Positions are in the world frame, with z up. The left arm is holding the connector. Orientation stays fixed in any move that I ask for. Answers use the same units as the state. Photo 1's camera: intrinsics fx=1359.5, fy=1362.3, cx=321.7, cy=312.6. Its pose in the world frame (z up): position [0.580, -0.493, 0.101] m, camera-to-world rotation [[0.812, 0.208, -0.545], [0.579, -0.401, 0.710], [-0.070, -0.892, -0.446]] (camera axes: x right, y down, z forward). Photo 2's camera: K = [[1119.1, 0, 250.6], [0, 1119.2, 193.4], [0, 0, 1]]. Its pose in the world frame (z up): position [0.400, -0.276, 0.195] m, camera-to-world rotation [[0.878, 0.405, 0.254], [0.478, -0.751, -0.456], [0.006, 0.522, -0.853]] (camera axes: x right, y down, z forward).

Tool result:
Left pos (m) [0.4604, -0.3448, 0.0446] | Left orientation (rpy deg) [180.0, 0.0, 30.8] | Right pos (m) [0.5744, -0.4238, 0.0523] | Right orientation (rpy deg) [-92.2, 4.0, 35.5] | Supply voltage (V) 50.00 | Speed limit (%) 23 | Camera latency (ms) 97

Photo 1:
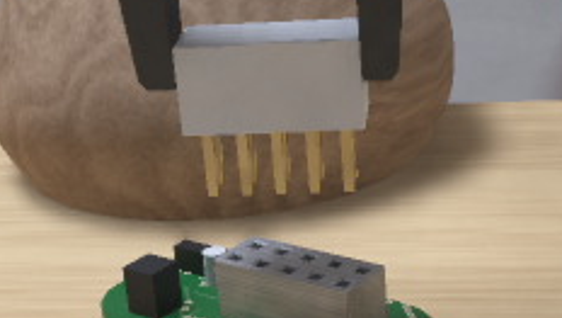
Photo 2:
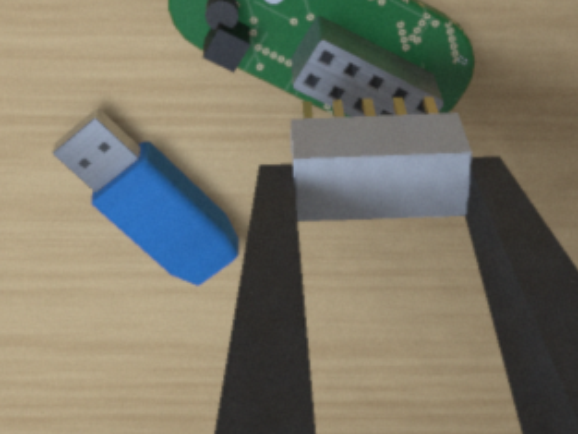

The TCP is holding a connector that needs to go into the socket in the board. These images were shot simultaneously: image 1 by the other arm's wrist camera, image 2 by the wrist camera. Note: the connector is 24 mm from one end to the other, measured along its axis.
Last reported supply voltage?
50.00 V
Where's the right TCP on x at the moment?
0.5744 m
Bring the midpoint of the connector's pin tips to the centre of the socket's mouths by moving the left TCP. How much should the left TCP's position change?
[0.0022, -0.0009, -0.0119]
